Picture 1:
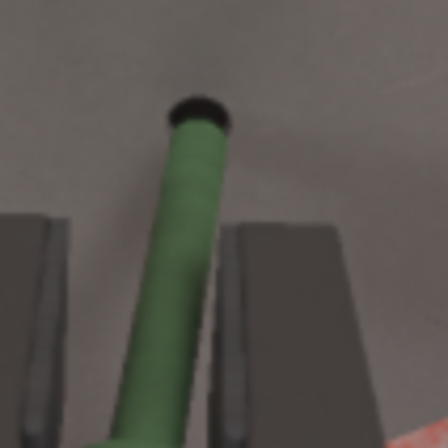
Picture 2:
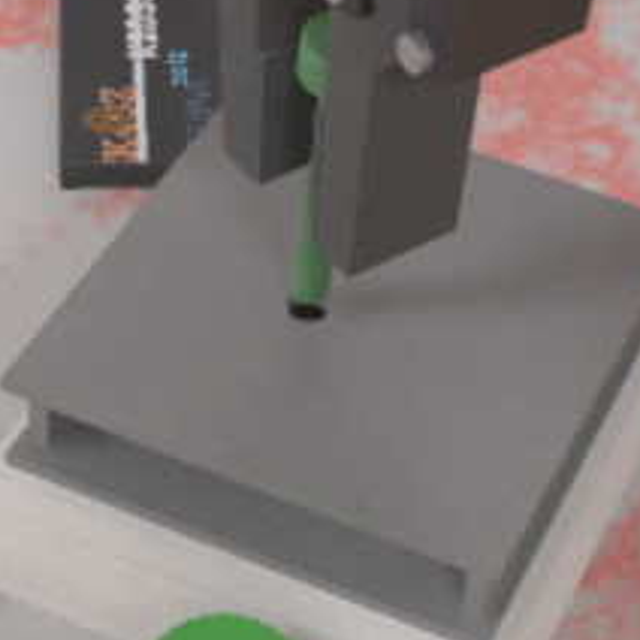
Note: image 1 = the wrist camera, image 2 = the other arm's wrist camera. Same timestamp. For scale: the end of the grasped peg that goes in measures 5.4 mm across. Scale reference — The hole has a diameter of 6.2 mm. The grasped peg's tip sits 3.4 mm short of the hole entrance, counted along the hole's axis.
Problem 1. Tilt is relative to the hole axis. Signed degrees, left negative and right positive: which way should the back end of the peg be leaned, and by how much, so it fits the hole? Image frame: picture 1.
+6°

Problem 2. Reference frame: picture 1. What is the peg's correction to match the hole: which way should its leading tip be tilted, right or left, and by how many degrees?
Left, 6 degrees
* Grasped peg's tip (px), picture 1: [198, 146]
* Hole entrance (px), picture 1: [198, 124]
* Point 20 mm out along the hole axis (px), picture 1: [198, 266]
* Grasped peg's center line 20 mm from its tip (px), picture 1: [172, 293]
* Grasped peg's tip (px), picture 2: [309, 289]
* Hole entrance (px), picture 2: [308, 306]
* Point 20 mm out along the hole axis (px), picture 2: [315, 200]
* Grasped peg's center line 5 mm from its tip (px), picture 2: [313, 265]
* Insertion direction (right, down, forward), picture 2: [-0.05, 0.72, 0.69]
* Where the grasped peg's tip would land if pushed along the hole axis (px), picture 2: [308, 306]
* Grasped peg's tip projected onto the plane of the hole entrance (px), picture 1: [198, 124]
